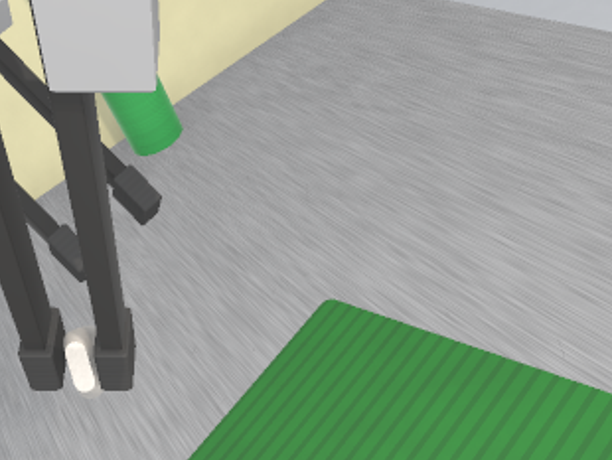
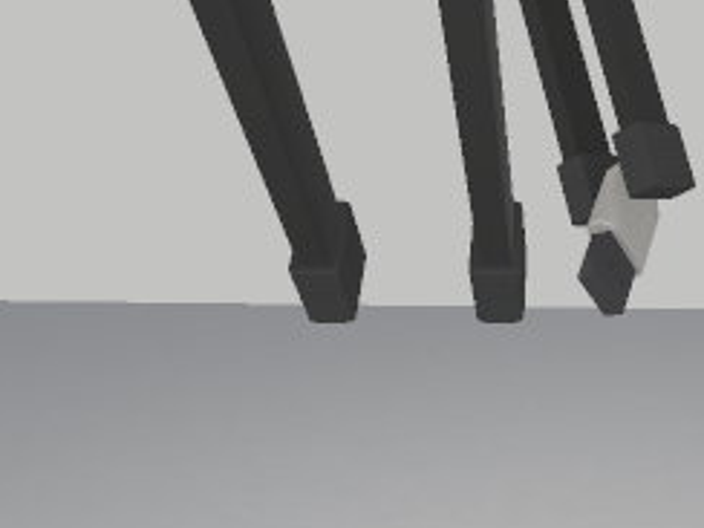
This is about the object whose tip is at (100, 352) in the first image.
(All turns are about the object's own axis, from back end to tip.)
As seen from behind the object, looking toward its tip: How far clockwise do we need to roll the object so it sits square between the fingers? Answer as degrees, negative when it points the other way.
15

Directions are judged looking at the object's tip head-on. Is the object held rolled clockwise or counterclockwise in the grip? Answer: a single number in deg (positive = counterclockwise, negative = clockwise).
-15

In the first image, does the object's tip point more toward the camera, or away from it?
Away

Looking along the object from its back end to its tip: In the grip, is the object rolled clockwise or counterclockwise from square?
Counterclockwise
